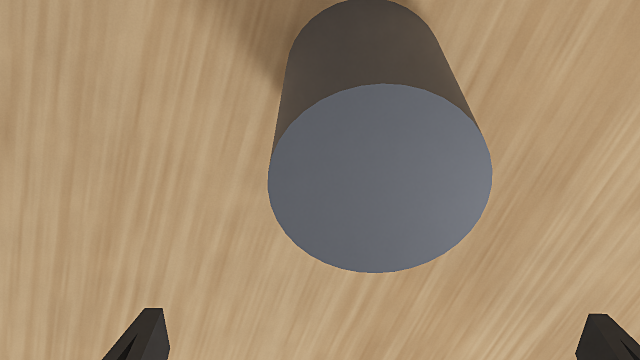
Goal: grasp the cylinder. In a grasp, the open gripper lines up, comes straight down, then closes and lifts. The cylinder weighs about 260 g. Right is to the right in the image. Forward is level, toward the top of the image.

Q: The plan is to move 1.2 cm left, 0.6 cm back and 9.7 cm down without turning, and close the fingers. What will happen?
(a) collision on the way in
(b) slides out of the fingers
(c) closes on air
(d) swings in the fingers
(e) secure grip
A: a
